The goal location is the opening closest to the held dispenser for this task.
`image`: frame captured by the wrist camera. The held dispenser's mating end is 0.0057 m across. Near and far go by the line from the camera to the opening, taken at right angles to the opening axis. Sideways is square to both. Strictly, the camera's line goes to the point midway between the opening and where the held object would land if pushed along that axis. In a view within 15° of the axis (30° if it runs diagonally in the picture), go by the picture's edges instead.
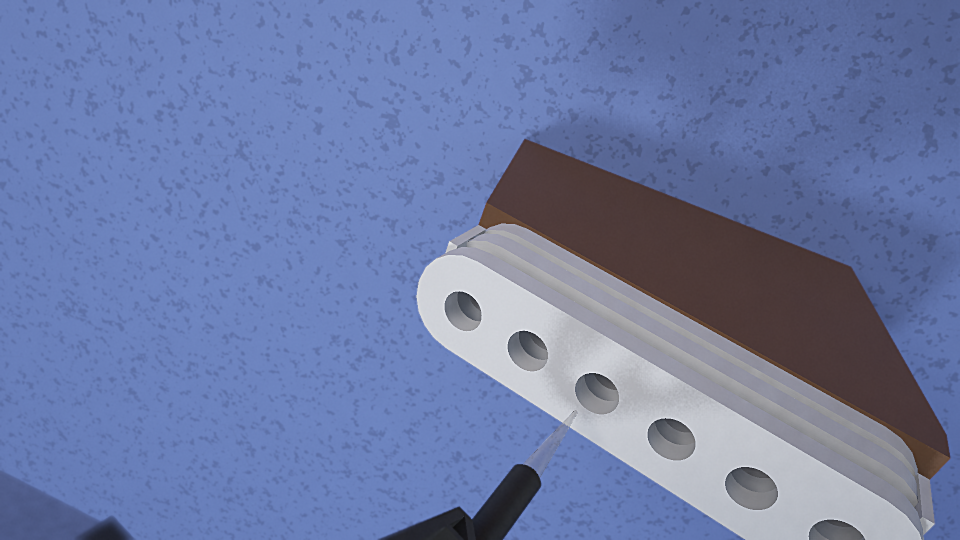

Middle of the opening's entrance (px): (596, 393)
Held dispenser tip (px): (575, 411)
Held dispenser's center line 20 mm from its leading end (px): (540, 458)
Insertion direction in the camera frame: [0.48, -0.32, 0.82]
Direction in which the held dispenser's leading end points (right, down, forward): [0.55, -0.45, 0.71]
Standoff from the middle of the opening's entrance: 6 mm
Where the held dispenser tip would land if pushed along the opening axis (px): (583, 401)
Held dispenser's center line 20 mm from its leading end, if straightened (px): (547, 450)
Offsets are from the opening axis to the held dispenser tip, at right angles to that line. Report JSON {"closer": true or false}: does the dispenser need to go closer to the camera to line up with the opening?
{"closer": true}
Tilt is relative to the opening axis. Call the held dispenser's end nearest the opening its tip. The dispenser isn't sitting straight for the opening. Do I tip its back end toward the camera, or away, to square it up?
Toward
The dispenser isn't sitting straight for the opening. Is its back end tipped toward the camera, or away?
Away
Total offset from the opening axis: 5 mm
